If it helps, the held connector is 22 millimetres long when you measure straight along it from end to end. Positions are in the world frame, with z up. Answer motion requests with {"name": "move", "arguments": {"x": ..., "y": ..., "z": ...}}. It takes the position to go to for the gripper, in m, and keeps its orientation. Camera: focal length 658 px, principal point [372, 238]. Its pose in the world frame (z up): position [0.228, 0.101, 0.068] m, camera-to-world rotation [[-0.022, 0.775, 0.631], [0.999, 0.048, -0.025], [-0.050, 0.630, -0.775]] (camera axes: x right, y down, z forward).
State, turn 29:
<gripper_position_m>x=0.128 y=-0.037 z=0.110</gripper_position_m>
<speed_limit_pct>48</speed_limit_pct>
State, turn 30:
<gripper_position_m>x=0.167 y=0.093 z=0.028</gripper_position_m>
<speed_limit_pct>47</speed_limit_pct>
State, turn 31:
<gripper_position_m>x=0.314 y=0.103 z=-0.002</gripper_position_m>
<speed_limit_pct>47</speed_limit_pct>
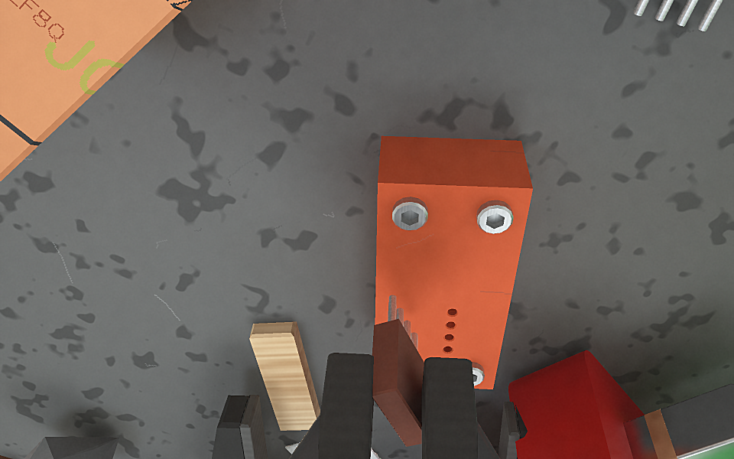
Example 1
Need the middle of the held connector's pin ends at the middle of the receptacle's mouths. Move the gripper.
{"name": "move", "arguments": {"x": 0.322, "y": 0.112, "z": -0.006}}
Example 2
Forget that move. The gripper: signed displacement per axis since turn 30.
x=0.147 y=0.010 z=-0.030
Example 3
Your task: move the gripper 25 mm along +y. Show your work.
Now at x=0.314 y=0.103 z=-0.002
Move by x=0.000 y=0.025 z=0.000
x: 0.314 + 0.000 = 0.314
y: 0.103 + 0.025 = 0.128
z: -0.002 + 0.000 = -0.002
Answer: {"name": "move", "arguments": {"x": 0.314, "y": 0.128, "z": -0.002}}
